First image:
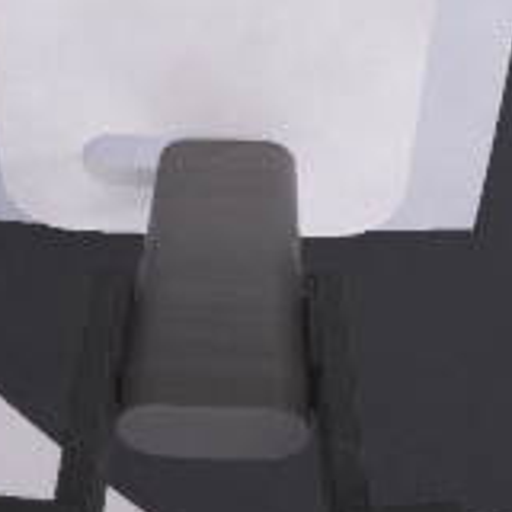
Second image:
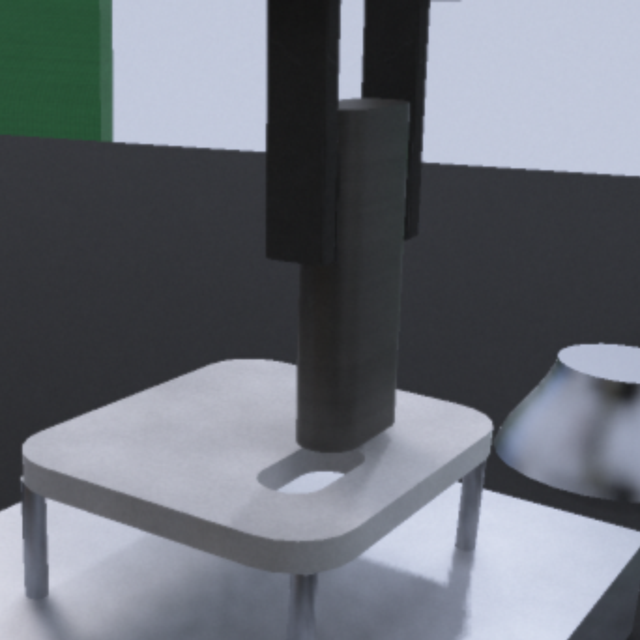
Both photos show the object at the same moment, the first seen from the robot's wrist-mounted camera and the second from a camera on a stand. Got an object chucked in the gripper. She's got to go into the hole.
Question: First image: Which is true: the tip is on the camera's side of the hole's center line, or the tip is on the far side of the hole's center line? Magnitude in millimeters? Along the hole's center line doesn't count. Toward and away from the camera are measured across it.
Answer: Camera's side, 3 mm
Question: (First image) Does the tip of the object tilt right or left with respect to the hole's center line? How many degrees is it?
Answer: Right, 1°
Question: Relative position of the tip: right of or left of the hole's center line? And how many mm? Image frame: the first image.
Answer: Right, 16 mm
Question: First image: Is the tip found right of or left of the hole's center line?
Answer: Right
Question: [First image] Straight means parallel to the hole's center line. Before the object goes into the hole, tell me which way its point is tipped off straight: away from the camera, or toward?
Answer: Away
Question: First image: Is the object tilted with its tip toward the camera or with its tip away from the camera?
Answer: It's tilted 2° with its tip away from the camera.
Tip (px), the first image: (227, 166)
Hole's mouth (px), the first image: (149, 162)
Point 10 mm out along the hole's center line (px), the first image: (144, 192)
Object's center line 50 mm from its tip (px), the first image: (217, 348)
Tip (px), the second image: (346, 430)
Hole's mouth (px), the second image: (312, 467)
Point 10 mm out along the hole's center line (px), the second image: (315, 421)
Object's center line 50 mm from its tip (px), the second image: (354, 195)
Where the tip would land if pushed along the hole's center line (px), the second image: (345, 442)
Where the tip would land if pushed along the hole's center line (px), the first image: (227, 158)
